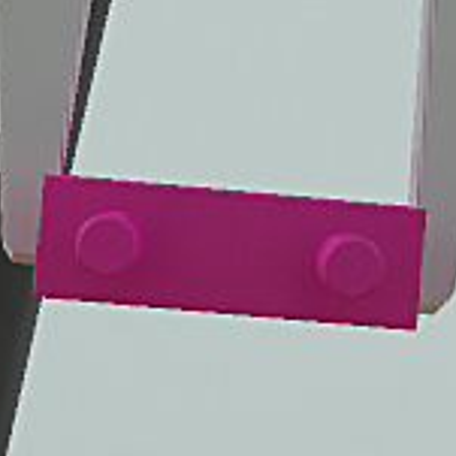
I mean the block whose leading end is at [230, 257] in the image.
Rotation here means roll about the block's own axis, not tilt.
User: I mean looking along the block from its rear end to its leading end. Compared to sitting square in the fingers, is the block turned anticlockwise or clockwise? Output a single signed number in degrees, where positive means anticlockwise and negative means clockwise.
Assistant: -2.2
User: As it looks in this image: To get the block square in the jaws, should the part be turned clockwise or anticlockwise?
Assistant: Clockwise
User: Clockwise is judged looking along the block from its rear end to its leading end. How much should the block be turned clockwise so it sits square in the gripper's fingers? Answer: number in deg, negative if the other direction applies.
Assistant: -2.2
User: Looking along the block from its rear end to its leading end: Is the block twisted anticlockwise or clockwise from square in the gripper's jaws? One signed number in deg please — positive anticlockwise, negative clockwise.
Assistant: -2.2
